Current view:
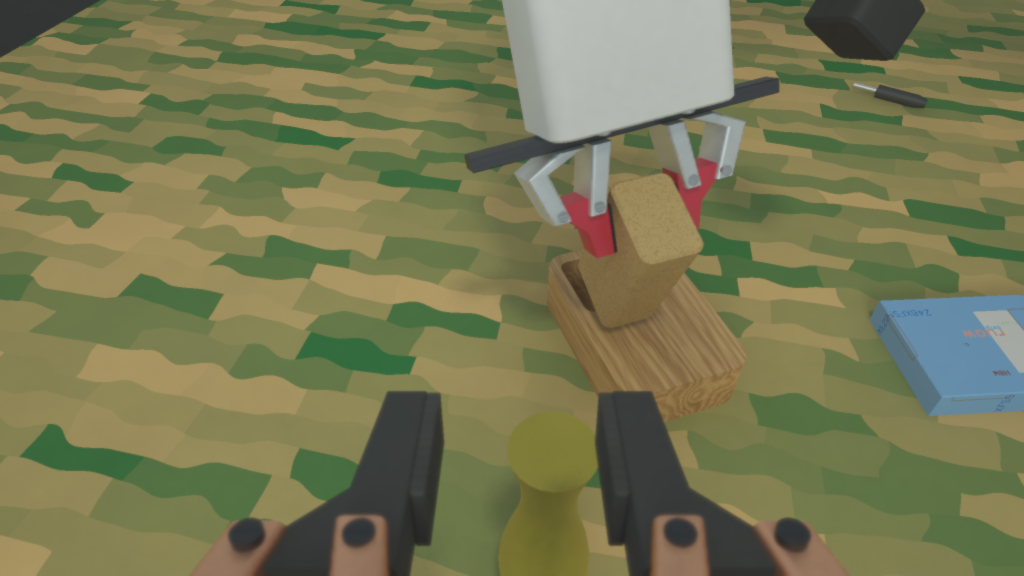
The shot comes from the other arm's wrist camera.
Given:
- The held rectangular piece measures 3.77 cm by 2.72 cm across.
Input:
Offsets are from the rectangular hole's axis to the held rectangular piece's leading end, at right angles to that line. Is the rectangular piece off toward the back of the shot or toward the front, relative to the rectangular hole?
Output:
Toward the front
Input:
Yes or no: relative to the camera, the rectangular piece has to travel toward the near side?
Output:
No
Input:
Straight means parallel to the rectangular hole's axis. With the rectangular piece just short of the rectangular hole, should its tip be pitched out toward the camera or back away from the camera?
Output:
Out toward the camera
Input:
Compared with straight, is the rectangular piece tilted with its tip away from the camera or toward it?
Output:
It's tilted with its tip away from the camera.
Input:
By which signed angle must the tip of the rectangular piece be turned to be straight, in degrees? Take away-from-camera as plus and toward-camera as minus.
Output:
-19°
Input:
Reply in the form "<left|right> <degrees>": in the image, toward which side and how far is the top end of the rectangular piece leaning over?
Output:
right 10
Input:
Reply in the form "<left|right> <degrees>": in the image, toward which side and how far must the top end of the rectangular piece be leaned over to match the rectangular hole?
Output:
left 10
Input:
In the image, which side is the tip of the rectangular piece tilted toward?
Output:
Left
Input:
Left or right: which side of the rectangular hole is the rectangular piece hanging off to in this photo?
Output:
right
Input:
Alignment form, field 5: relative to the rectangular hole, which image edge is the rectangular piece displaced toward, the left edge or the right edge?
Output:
Right edge
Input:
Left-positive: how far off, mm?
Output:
-9 mm
